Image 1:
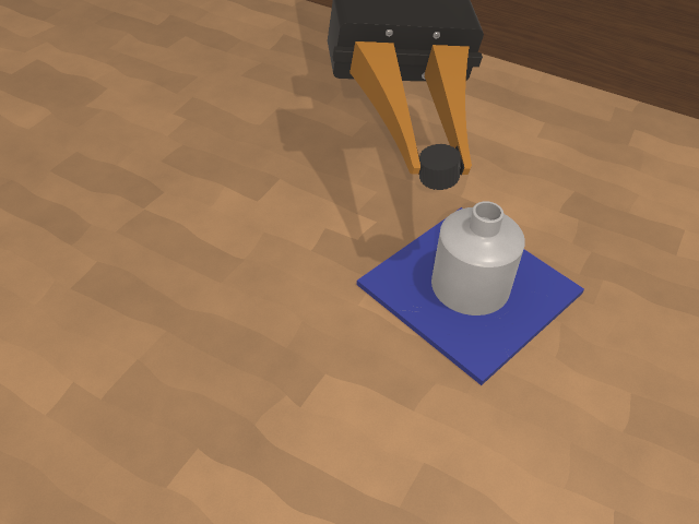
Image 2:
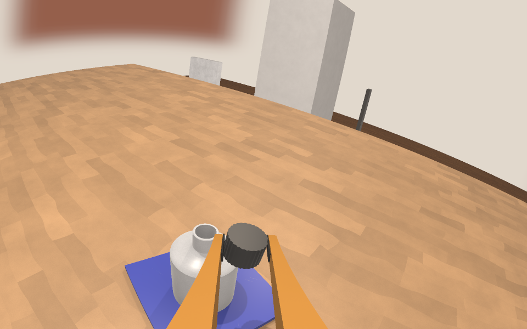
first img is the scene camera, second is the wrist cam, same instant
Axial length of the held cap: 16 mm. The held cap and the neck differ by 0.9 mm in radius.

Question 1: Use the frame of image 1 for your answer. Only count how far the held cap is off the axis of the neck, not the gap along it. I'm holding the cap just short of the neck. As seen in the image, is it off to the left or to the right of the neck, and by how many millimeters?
To the left, 33.6 mm
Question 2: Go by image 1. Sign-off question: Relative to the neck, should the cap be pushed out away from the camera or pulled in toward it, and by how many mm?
In toward the camera, 15.5 mm
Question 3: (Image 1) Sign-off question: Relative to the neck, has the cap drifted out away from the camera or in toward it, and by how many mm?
Out away from the camera, 15.5 mm
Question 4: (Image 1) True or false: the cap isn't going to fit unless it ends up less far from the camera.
True
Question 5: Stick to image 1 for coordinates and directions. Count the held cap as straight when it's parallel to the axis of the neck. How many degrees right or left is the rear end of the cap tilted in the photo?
7° left.
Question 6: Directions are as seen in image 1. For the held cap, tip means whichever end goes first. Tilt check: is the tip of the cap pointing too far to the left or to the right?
right
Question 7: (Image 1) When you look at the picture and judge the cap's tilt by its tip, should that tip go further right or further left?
The tip should go further left.
